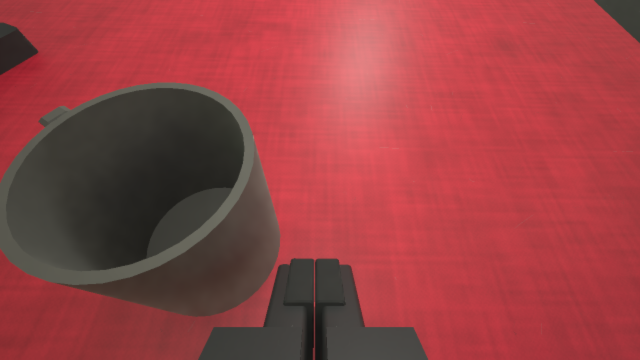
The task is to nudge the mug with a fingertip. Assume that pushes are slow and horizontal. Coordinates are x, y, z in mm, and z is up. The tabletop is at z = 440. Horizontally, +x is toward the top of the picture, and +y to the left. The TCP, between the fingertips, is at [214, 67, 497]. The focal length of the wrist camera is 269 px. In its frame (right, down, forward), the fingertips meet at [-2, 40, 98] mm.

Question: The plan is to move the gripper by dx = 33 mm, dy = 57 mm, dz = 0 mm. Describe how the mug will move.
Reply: It slides along with almost no turn.
